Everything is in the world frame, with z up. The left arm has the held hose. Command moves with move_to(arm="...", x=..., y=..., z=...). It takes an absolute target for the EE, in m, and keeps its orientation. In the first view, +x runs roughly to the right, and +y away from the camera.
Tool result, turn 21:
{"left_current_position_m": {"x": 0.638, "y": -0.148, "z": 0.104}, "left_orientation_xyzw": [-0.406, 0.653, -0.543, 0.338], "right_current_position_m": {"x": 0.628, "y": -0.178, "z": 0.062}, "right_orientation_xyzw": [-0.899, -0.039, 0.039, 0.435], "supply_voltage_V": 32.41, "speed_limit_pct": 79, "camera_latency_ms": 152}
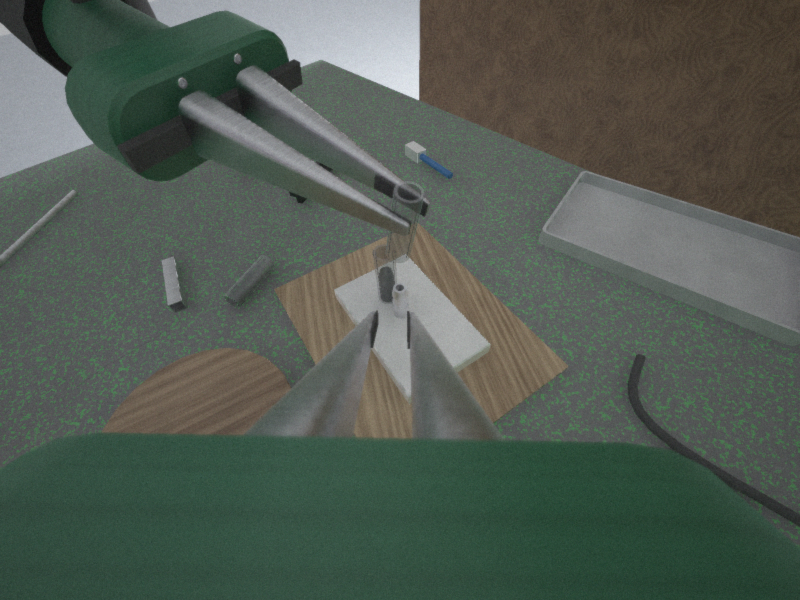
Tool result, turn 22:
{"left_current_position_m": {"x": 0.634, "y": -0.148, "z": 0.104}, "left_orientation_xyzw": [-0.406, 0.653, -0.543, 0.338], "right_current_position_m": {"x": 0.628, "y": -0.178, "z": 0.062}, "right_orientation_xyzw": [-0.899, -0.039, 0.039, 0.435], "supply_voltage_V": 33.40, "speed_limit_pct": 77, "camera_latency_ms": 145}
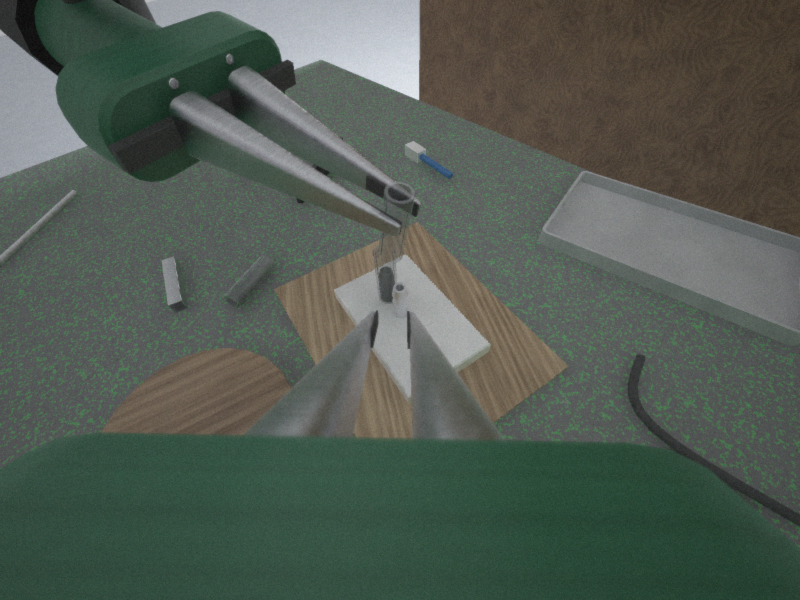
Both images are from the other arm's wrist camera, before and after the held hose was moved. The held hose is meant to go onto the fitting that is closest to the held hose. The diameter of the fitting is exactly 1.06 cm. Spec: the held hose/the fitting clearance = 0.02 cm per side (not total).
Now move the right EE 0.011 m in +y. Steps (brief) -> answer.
Now at {"x": 0.628, "y": -0.178, "z": 0.062}
Move by {"x": 0.000, "y": 0.011, "z": 0.000}
x: 0.628 + 0.000 = 0.628
y: -0.178 + 0.011 = -0.167
z: 0.062 + 0.000 = 0.062
Answer: move_to(arm="right", x=0.628, y=-0.167, z=0.062)
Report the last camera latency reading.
145 ms
